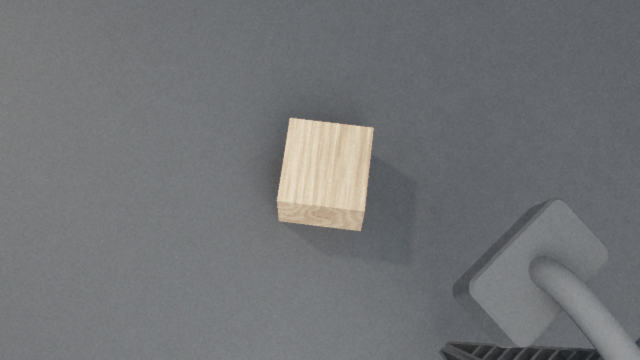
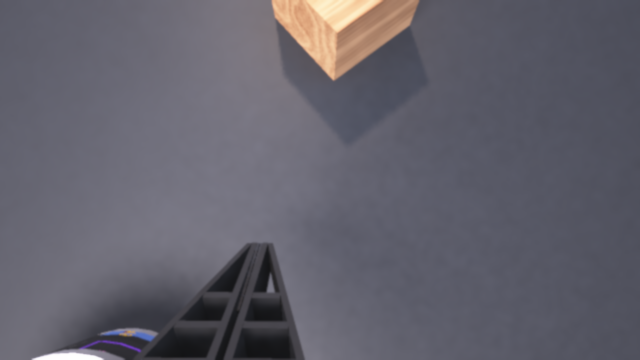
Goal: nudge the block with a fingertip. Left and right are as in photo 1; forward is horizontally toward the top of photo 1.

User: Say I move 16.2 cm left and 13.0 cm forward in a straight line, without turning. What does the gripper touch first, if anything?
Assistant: Nothing
